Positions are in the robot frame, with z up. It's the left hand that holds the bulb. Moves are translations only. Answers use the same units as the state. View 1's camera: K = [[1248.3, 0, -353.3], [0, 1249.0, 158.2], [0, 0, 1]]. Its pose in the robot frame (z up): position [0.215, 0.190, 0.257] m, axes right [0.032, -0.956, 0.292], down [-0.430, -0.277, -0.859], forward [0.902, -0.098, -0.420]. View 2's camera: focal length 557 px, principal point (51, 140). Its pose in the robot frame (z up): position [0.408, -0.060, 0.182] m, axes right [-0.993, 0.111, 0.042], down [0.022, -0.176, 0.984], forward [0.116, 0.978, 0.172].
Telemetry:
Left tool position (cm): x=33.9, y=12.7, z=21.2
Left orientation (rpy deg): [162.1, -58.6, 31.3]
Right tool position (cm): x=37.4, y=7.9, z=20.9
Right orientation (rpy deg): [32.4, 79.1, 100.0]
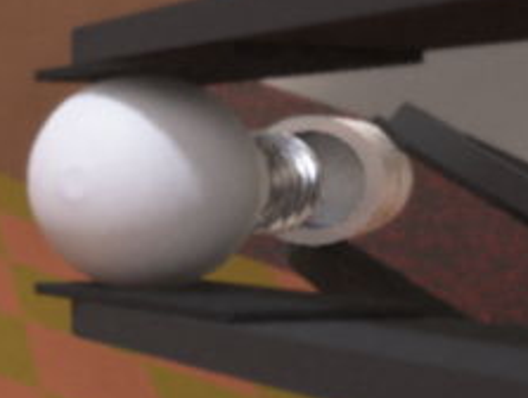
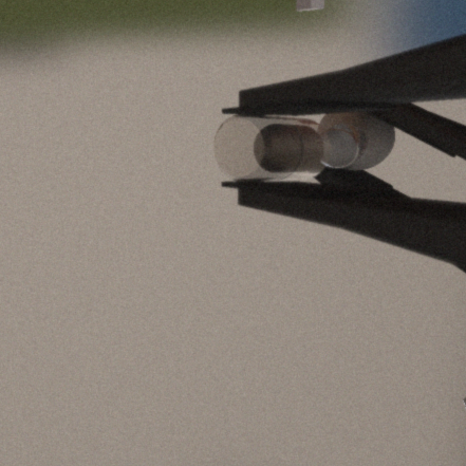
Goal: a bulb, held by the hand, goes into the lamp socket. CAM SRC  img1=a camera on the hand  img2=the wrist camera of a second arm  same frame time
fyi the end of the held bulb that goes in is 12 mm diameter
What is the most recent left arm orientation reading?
[162.1, -58.6, 31.3]
